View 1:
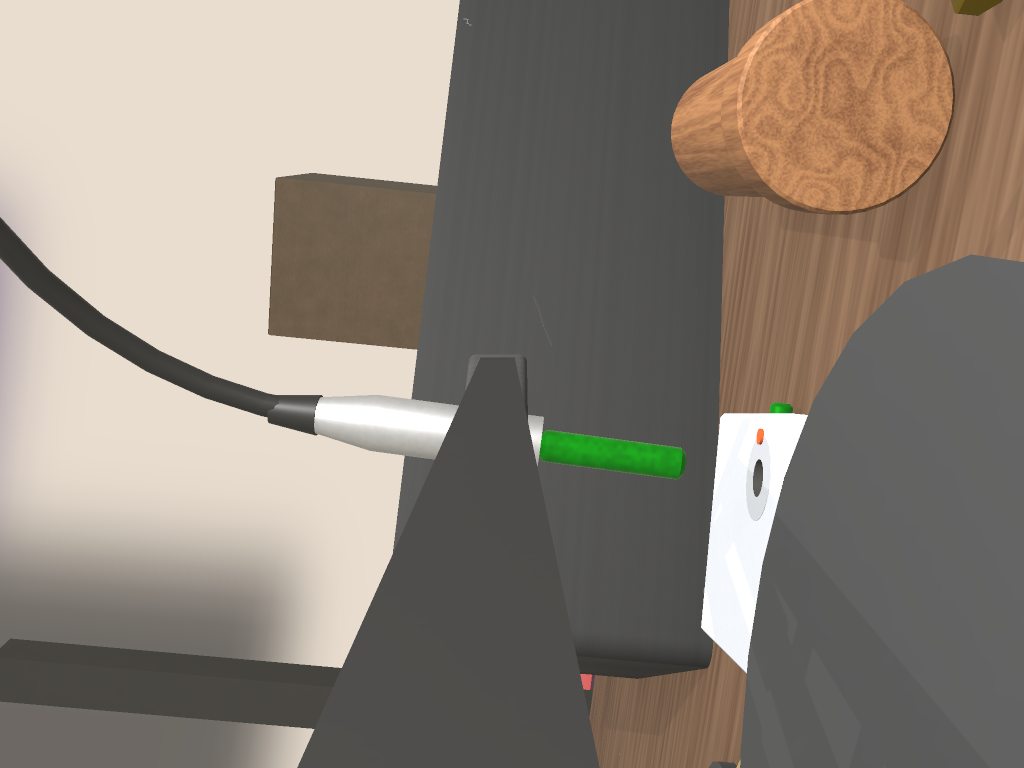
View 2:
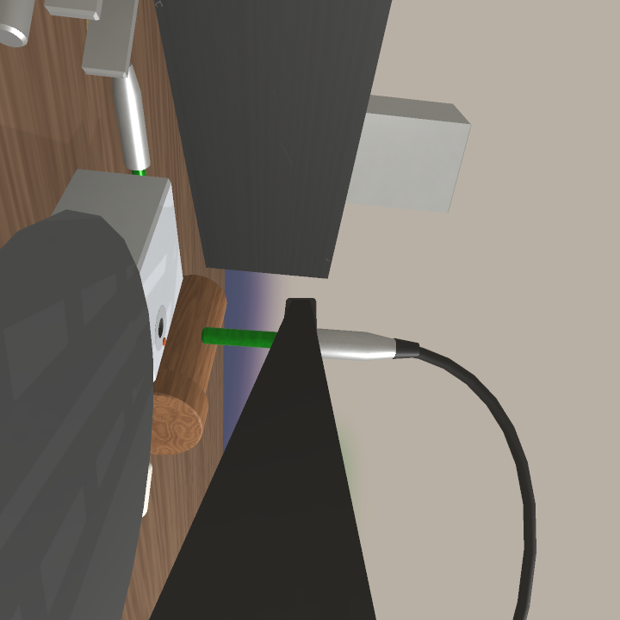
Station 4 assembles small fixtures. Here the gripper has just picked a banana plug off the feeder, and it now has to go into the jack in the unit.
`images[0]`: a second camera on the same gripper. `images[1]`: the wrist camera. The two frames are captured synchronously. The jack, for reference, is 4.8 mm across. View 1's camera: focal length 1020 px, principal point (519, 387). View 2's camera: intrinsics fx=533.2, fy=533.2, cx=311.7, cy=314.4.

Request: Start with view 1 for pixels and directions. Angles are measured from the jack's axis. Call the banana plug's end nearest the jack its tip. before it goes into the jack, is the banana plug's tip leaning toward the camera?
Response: yes
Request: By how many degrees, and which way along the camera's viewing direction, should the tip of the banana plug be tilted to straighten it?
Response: 3° away from the camera
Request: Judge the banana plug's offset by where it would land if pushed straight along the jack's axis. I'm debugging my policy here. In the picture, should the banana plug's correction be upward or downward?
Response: Downward
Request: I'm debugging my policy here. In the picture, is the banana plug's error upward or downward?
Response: Upward
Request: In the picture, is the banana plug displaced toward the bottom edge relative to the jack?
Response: No
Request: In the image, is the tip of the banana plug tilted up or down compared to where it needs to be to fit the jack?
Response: down
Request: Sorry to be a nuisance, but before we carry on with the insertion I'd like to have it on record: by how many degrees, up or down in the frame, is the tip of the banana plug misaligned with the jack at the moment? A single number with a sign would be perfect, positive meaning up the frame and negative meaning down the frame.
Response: -2°
